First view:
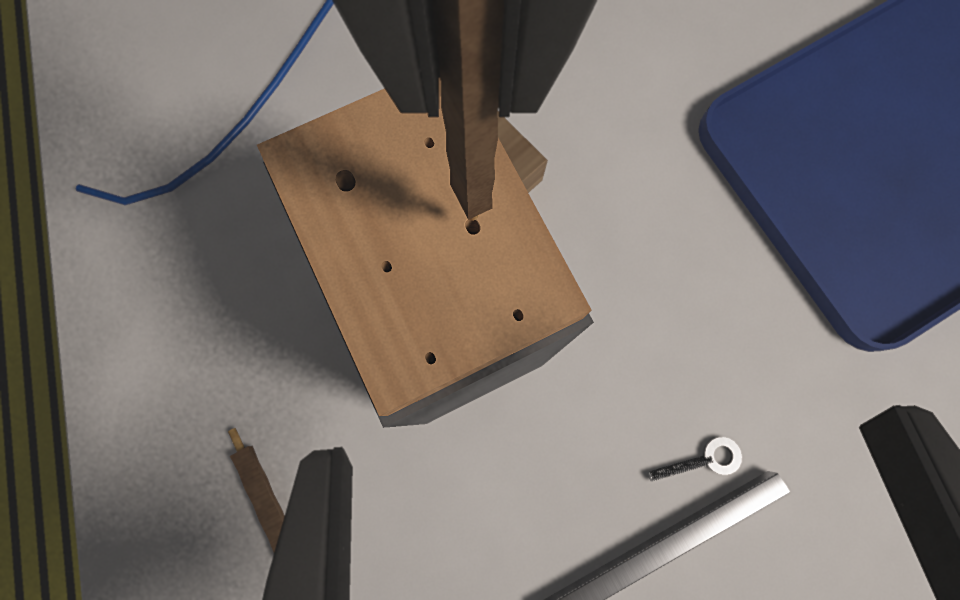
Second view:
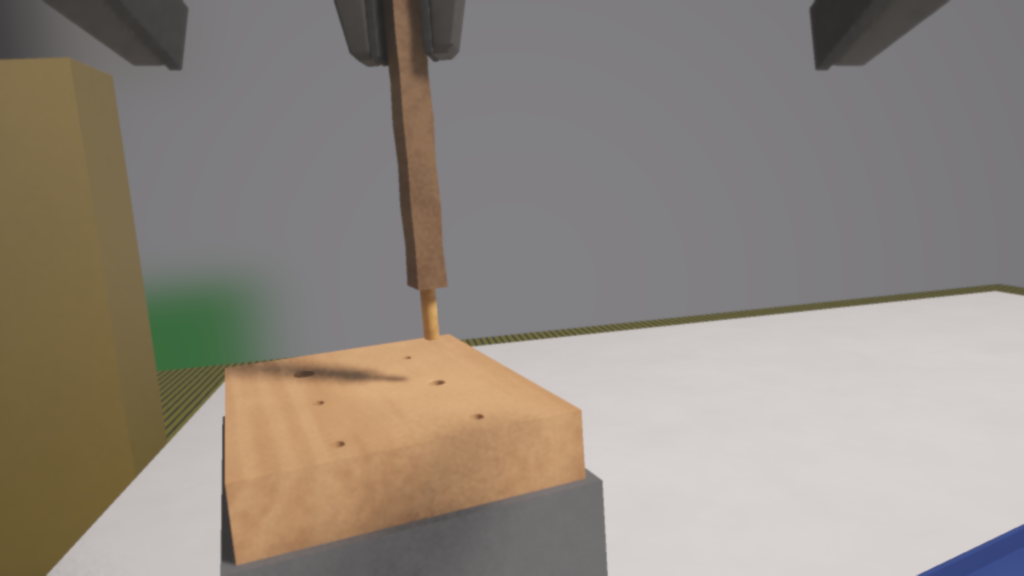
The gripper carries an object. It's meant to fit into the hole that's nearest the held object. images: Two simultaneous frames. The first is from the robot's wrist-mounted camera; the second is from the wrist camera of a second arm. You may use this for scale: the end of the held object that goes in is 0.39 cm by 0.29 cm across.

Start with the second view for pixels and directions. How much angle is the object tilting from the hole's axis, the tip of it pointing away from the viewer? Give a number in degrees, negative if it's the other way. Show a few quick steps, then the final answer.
If it were straight, the object would be seen about 78° from end-on
It's seen about 78° from end-on
Its upper end leans 78 - 78 = 0°
So: 0

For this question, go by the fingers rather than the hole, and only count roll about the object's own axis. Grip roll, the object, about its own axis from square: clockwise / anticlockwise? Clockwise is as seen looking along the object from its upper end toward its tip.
anticlockwise

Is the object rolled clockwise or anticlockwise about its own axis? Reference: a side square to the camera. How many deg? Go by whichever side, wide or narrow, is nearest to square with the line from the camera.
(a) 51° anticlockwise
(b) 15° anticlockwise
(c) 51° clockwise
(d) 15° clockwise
b

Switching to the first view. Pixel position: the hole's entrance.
[472, 226]

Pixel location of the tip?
[471, 213]

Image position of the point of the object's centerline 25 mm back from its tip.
[470, 170]

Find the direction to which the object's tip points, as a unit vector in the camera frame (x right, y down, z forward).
[-0.01, 0.19, 0.98]

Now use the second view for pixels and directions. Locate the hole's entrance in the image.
[435, 382]

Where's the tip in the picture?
[431, 338]

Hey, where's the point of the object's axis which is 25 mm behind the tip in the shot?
[421, 217]

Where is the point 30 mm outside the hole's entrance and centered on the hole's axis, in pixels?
[423, 239]

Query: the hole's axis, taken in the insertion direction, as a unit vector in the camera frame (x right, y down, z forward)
[0.07, 0.99, 0.14]

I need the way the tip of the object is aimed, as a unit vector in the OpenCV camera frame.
[0.07, 0.99, 0.15]

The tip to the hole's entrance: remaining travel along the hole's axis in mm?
9.4 mm

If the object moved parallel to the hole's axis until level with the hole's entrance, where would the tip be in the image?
[435, 382]

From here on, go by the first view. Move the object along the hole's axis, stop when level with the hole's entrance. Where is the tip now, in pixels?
[472, 225]
